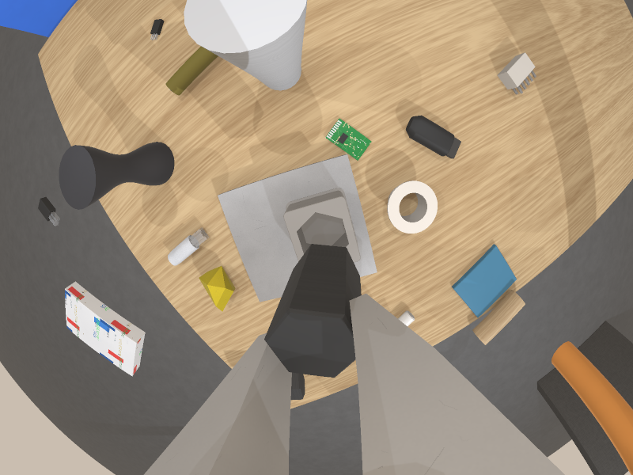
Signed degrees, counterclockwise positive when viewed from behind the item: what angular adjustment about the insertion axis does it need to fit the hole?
-10
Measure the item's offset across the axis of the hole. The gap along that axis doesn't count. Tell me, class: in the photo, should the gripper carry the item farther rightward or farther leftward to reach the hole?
It should carry it farther leftward.
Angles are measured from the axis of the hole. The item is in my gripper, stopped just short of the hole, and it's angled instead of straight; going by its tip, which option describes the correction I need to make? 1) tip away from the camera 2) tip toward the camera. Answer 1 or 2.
1
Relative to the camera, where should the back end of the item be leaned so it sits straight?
Toward the camera
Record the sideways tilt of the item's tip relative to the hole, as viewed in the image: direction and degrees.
Right, 6°
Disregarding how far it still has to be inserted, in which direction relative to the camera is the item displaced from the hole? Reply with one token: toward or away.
away
